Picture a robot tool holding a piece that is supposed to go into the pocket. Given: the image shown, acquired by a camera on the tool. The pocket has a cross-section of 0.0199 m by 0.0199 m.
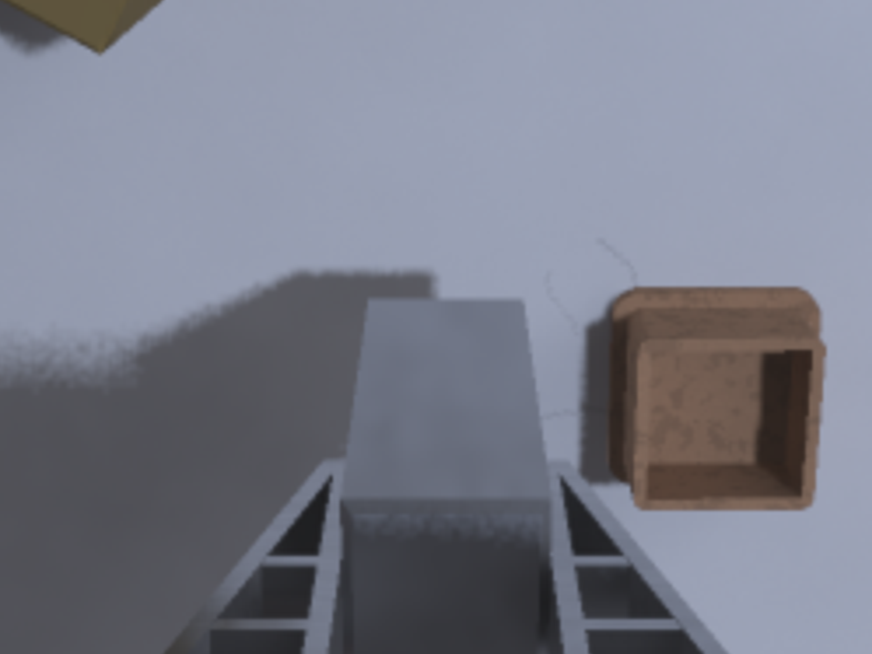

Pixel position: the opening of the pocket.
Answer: (727, 426)
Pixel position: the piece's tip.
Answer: (445, 369)
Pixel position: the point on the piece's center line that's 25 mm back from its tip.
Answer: (445, 448)
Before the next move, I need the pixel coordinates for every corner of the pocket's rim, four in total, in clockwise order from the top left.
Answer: (651, 351), (813, 350), (801, 498), (645, 499)
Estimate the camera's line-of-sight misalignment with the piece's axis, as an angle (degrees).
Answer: 19
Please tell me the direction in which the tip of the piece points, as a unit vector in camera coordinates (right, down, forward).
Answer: [0.00, -0.37, 0.93]
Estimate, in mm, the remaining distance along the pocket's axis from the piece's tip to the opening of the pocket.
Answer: 11.6 mm
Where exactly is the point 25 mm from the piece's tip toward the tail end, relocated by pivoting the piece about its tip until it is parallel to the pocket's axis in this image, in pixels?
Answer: (445, 448)
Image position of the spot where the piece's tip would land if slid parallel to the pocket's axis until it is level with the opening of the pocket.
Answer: (445, 338)
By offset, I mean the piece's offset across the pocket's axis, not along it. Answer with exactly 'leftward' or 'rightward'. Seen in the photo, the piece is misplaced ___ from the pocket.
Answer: leftward
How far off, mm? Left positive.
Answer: 31.6 mm
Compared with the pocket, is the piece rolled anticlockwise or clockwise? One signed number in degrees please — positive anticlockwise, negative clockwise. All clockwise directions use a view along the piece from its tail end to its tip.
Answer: 0
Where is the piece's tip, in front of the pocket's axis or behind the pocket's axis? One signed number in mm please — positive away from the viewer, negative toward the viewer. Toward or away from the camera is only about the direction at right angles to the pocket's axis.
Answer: -19.5
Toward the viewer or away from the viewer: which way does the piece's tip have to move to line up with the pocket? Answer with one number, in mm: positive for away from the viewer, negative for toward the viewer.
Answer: 19.5
